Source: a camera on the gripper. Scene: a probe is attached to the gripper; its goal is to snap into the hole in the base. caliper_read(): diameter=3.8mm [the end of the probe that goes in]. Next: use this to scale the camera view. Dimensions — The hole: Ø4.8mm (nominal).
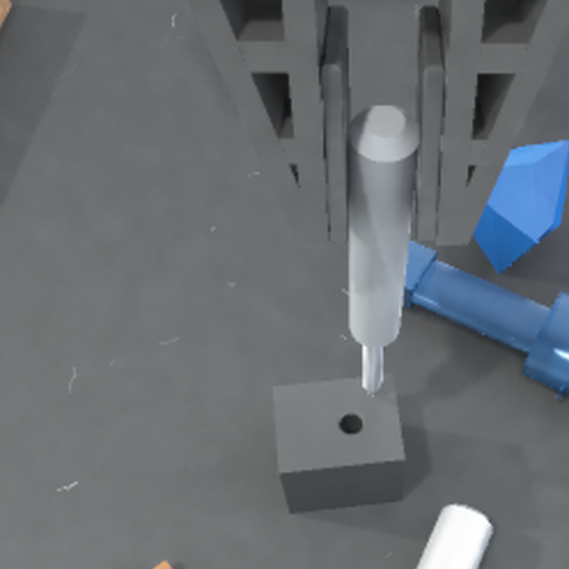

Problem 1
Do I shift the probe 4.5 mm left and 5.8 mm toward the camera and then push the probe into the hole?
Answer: No. Swing the probe's back end 5° away from the camera, pivoting on its tip. Then make that move, and push it straight in.
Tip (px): (371, 394)
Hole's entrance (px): (351, 422)
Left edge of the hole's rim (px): (339, 423)
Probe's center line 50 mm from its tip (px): (378, 262)
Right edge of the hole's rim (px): (362, 422)
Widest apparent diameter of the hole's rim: 23 px
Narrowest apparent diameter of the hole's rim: 20 px
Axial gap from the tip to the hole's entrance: 1.4 mm
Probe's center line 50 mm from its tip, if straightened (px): (368, 239)
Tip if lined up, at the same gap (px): (351, 420)
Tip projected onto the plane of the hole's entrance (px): (371, 397)
